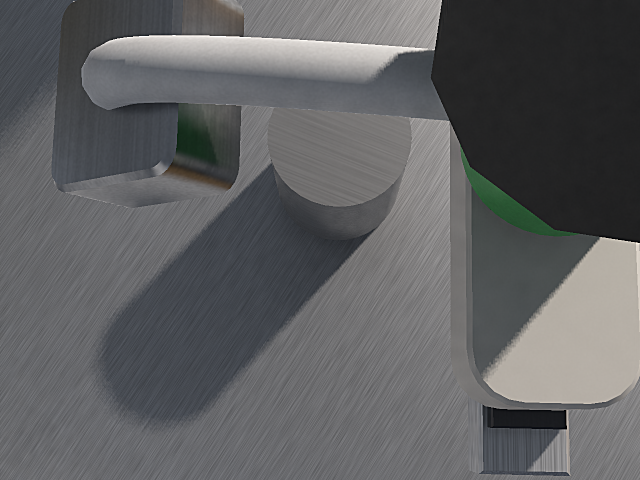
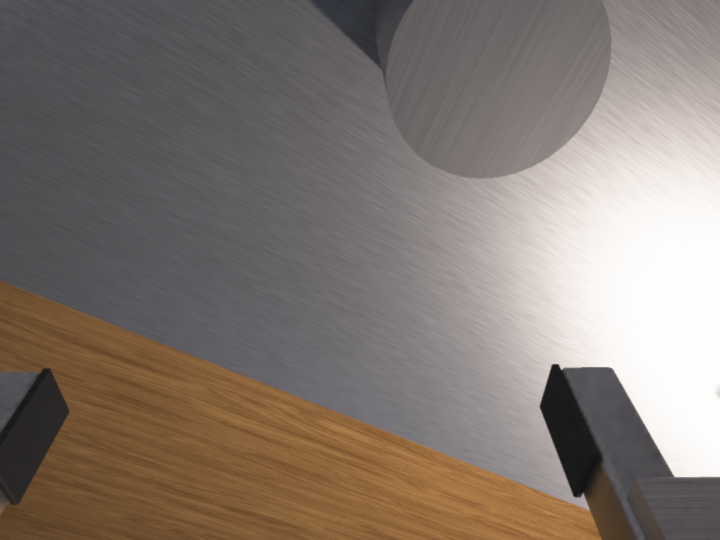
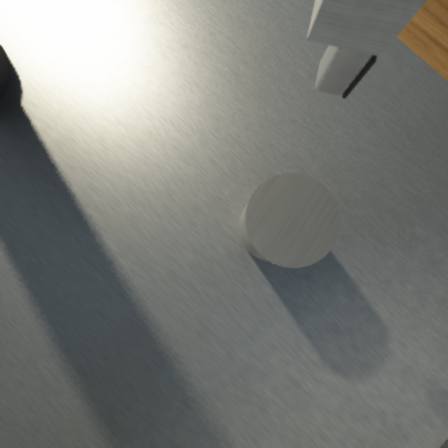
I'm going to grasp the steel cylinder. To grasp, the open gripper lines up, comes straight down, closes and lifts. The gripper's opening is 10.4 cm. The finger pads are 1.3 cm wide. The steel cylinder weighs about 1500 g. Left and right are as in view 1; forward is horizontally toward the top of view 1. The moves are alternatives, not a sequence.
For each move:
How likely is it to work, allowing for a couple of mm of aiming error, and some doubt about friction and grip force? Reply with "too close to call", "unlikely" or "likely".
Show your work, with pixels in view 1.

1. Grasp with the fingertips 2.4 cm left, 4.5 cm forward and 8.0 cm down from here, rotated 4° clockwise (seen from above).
Open fingertips: (386, 281) and (406, 43)
Their height above the table: 5.3 cm
Way in: clear.
The fingers overlap it by 1.8 cm from their tips.
They meet a corner or a slope.
That's too steep for friction to hold.
Answer: unlikely

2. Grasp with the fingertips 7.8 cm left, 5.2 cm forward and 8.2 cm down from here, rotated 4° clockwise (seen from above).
Open fingertips: (253, 265) and (279, 30)
Their height above the table: 5.1 cm
Way in: clear.
The fingers overlap it by 2.0 cm from their tips.
They meet a corner or a slope.
That's too steep for friction to hold.
Answer: unlikely

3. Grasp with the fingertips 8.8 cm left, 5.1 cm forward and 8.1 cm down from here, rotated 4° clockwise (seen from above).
Open fingertips: (228, 267) and (256, 32)
Their height above the table: 5.1 cm
Way in: clear.
Between the pads: nothing. They close 0.5 cm to the side of it.
Answer: unlikely

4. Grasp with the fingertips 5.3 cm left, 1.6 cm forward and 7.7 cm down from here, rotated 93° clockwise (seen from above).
Open fingertips: (201, 214) and (454, 234)
Their height above the table: 5.6 cm
Way in: clear.
The fingers overlap it by 1.4 cm from their tips.
They only catch its edge, so the first finger pushes it aside.
Answer: unlikely

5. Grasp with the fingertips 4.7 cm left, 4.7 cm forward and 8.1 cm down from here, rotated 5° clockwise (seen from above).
Open fingertips: (326, 277) and (353, 41)
Their height above the table: 5.2 cm
Way in: clear.
The fingers overlap it by 1.9 cm from their tips.
Width at the pads: 5.7 cm
Once gripped, the pads press on it head-on.
Weight: about 1500 g
Center of mass: (338, 160), 0.1 cm horizontally from the middle of where it's gripped
The pads can hold that.
Answer: likely
